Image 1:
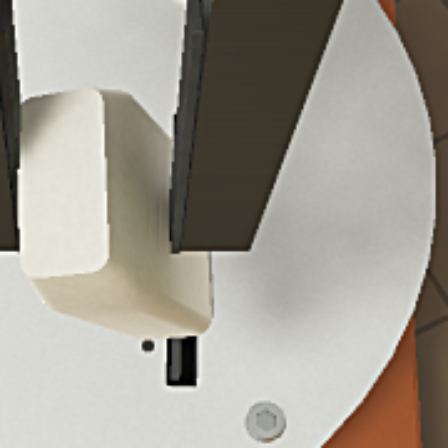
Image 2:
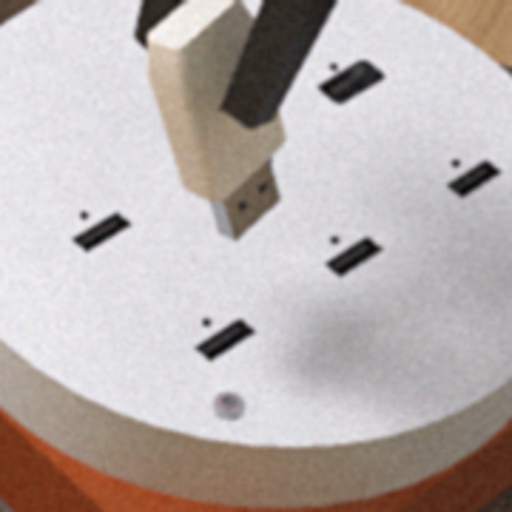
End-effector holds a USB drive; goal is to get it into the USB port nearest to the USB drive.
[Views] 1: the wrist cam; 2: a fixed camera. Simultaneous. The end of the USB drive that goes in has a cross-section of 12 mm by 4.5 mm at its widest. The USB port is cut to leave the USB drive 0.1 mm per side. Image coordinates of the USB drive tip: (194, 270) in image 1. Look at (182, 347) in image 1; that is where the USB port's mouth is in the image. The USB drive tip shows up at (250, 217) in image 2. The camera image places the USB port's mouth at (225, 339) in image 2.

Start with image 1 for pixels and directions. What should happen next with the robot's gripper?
Tilt the USB drive's back end 16° right and 14° farther from the camera, pivoting on its leading end. Roll it 3° clockwise, as seen from its back end. Then guide it straight in.
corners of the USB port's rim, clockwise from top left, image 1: (167, 309), (198, 310), (197, 387), (165, 386)
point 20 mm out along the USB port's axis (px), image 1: (189, 303)
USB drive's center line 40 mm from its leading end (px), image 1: (75, 191)
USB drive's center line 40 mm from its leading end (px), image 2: (197, 31)
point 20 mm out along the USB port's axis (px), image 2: (240, 265)
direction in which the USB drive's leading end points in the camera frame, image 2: [0.28, 0.59, 0.76]
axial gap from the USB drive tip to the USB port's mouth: 32 mm
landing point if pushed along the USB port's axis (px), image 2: (225, 339)
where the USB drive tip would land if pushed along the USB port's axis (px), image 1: (182, 347)
